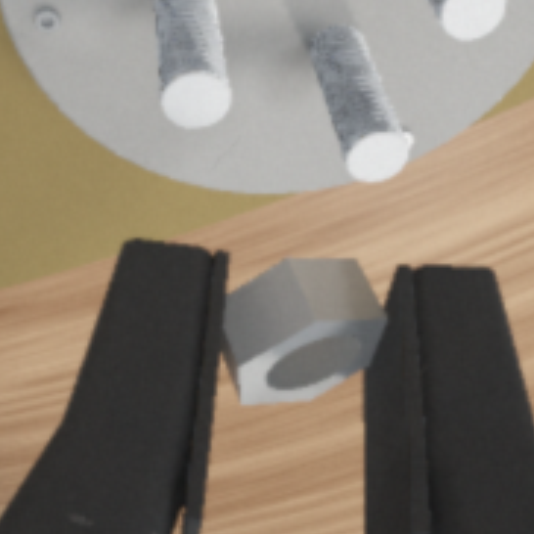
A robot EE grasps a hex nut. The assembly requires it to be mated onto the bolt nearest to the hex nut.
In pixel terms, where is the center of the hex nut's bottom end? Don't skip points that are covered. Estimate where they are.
x=285, y=301

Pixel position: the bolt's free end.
x=196, y=101

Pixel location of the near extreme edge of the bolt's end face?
x=191, y=73

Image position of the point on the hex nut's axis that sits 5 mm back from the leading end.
x=301, y=337

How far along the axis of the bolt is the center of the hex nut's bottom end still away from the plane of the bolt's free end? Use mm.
35.8 mm

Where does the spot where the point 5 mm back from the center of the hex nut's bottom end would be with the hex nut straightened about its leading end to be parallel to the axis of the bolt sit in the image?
x=292, y=335

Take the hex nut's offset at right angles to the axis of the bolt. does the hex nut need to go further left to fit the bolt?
yes

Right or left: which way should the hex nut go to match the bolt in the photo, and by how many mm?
Left, 6.8 mm

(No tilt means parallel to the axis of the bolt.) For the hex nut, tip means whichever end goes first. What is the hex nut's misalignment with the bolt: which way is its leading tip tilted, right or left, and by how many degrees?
Left, 11 degrees

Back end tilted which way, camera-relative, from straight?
Away from the camera.

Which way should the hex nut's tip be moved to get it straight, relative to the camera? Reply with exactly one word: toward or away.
away

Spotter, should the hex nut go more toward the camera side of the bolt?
Yes
